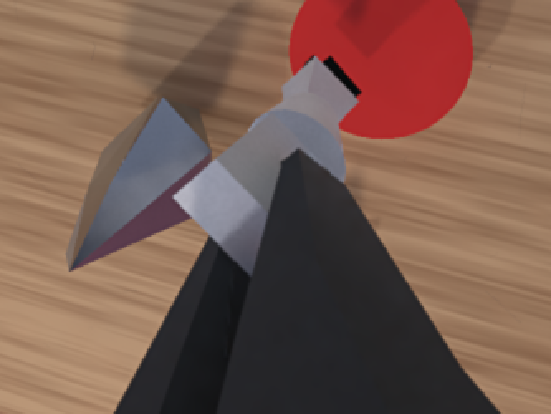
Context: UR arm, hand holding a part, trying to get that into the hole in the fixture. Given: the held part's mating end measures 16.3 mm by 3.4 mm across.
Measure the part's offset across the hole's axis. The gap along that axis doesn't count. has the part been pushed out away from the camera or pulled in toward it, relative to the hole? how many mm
pulled in toward the camera, 3.1 mm

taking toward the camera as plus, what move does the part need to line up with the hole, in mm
-3.1 mm

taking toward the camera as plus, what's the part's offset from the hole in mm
+3.1 mm

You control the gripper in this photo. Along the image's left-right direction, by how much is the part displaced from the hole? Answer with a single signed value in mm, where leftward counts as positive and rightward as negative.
+4.8 mm

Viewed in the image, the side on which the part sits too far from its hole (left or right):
Left

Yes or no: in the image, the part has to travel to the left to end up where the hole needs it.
No

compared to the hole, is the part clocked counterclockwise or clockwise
counterclockwise
